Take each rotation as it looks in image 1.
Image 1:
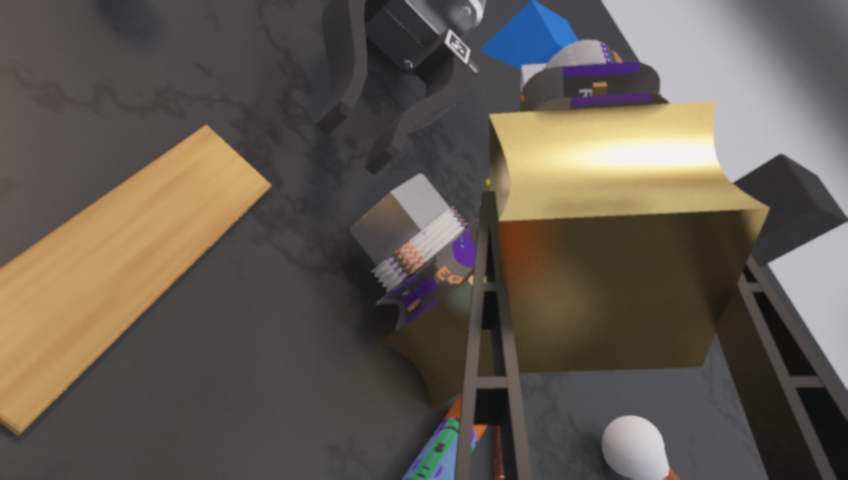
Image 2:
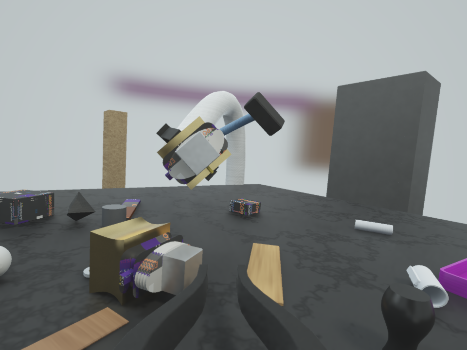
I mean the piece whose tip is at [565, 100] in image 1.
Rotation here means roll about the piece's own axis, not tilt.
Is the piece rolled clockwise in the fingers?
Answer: No
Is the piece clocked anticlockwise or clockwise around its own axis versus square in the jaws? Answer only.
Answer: Anticlockwise
